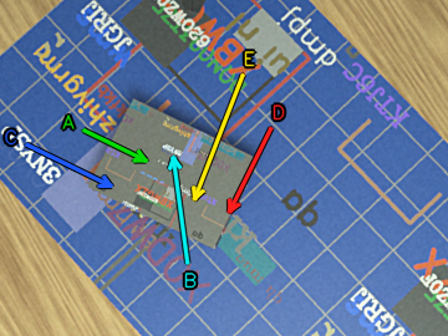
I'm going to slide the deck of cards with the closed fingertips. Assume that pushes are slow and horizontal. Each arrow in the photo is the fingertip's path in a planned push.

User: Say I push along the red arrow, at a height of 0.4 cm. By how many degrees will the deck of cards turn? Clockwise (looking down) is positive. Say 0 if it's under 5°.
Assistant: 31
